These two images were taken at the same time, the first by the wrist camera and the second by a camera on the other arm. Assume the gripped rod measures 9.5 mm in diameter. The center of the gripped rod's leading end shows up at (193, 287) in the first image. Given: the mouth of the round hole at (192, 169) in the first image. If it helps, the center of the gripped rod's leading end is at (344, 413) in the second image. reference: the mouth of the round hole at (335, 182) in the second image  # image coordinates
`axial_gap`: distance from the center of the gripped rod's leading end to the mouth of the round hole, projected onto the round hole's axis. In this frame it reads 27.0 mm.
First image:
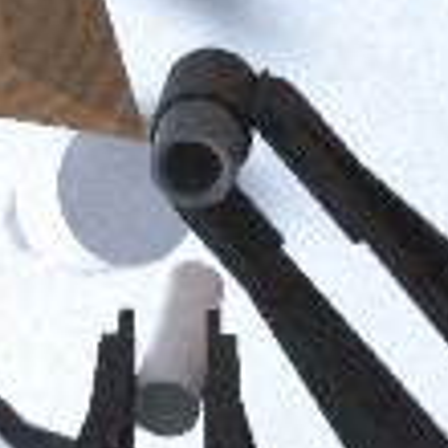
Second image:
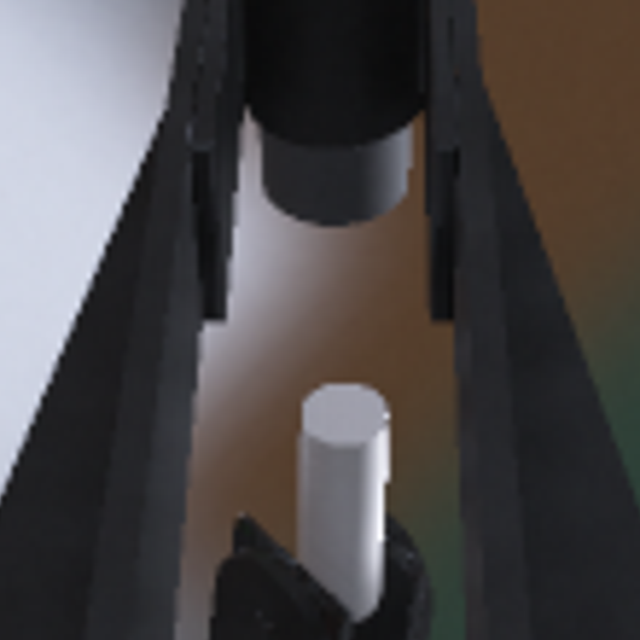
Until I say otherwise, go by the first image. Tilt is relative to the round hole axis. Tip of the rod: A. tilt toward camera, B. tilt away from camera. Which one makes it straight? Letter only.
A

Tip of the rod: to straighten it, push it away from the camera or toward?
Toward

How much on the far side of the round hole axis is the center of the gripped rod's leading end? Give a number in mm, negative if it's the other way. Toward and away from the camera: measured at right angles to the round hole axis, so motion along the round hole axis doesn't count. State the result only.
+5

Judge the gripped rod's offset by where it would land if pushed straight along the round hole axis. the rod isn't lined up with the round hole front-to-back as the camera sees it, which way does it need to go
forward, toward the camera

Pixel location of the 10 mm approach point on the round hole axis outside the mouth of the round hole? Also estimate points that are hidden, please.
(184, 198)

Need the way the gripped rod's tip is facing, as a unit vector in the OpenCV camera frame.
[0.13, -0.57, 0.81]

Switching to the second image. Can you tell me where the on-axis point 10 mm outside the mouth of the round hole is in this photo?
(336, 256)

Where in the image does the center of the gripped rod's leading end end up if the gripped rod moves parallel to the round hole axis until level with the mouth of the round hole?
(342, 223)

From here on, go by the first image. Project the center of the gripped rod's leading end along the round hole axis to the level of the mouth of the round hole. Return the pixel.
(213, 198)
